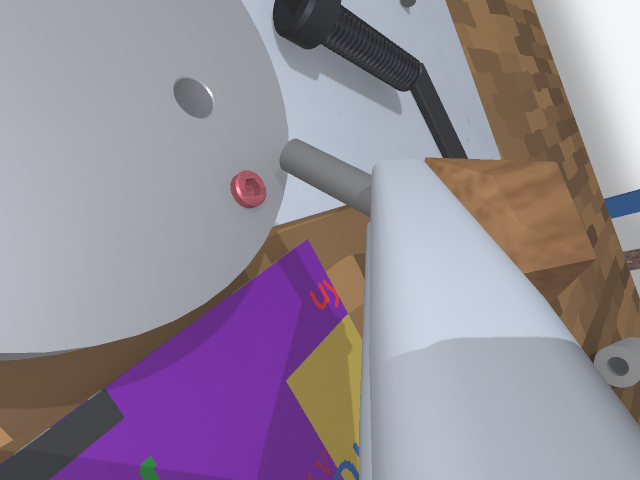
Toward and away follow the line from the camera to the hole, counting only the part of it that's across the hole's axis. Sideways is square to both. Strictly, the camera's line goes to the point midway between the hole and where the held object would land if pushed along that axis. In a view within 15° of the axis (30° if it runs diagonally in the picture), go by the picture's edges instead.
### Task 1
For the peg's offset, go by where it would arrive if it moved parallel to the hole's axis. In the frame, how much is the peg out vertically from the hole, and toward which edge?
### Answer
18 mm, toward the bottom edge
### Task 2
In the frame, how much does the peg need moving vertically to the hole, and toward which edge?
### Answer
18 mm, toward the top edge
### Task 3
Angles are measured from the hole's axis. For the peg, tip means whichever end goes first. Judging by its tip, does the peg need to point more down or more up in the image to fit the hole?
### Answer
down
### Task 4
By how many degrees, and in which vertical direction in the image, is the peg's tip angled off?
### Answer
41° up
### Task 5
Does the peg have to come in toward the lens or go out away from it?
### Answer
in
